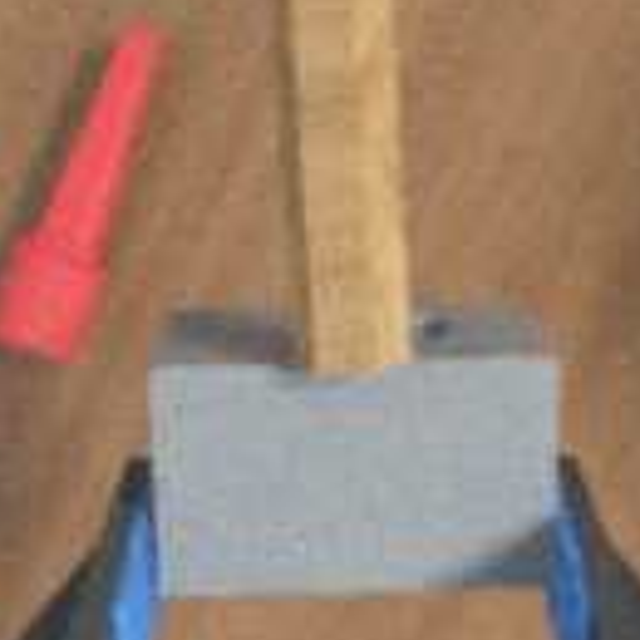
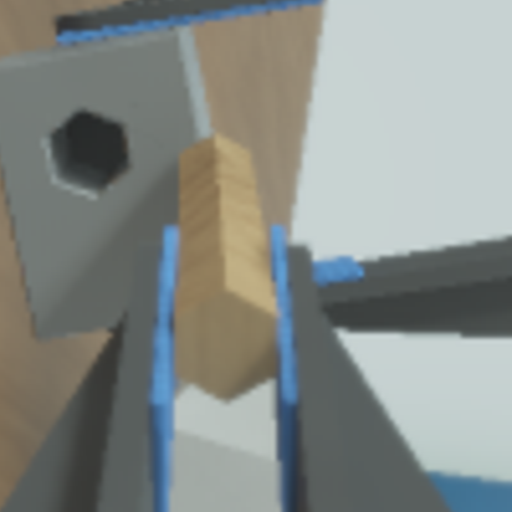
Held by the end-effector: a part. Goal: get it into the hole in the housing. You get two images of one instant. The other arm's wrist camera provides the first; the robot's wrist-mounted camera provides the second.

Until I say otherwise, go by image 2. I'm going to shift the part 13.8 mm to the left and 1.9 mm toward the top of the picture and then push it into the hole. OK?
No. Tilt the part's tail end 3° to the left and 2° toward the top of the picture, pivoting on its leading end. Roll it 11° anticlockwise, as seen from its tail end. Then make that move, and push it straight in.
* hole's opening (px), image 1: (400, 327)
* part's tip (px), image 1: (352, 359)
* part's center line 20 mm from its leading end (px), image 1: (336, 87)
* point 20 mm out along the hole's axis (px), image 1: (399, 78)
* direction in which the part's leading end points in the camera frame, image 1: [0.07, 0.95, 0.30]
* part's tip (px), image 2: (215, 171)
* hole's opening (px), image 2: (87, 152)
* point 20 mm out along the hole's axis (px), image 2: (64, 181)
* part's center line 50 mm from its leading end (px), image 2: (222, 288)
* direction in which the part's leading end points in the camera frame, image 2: [0.01, -0.20, 0.98]
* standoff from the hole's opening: 0.4 mm
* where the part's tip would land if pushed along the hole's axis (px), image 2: (215, 171)
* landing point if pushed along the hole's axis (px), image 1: (352, 364)
